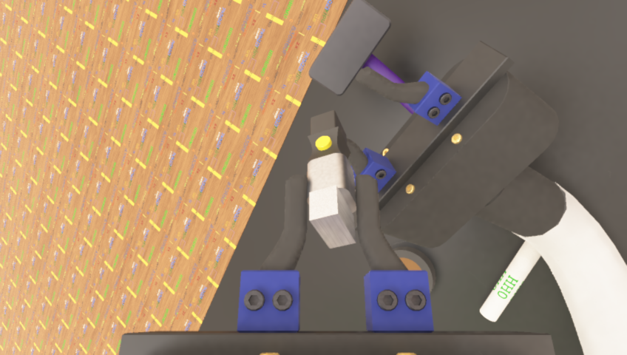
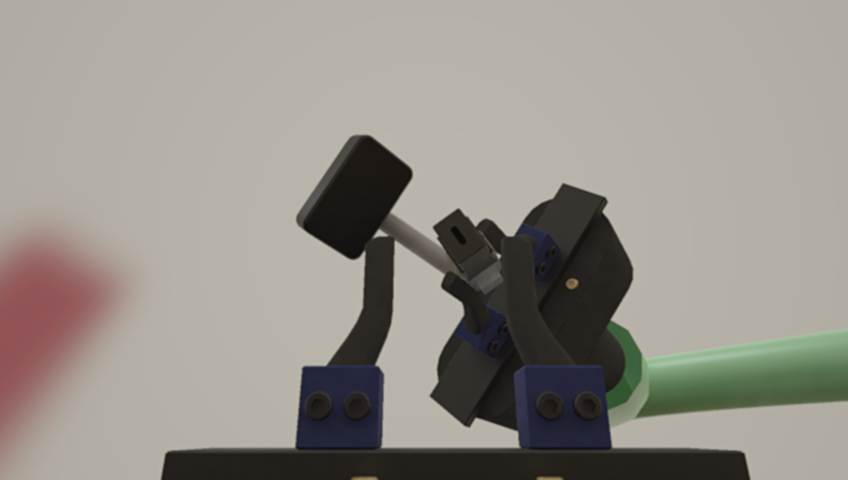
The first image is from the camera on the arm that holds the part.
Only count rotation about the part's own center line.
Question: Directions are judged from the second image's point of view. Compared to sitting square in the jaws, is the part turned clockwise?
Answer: yes
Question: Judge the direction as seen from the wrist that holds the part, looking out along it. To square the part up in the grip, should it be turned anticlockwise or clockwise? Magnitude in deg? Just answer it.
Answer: 22.7 deg clockwise
